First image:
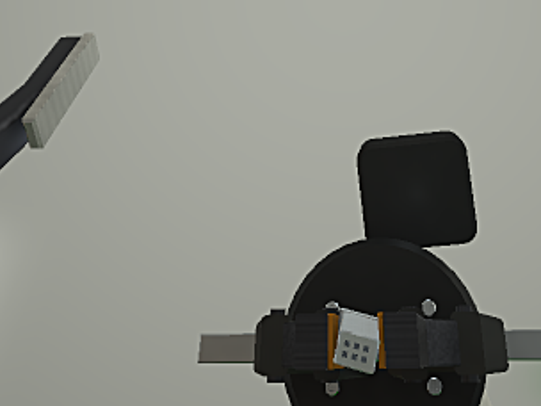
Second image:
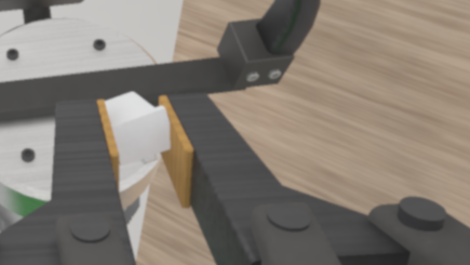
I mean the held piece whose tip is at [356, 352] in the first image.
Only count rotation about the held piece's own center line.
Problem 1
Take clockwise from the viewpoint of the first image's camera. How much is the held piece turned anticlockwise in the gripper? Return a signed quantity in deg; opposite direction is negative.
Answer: -16
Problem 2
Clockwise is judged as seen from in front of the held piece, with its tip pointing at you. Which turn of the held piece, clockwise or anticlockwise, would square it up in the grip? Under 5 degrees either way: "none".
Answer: anticlockwise
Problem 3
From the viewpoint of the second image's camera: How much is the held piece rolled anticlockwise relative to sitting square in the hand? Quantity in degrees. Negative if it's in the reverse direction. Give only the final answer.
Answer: 16
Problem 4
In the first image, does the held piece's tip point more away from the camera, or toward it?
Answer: toward
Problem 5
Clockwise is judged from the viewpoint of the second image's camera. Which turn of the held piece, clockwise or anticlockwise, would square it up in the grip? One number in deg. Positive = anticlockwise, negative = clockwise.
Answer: -16
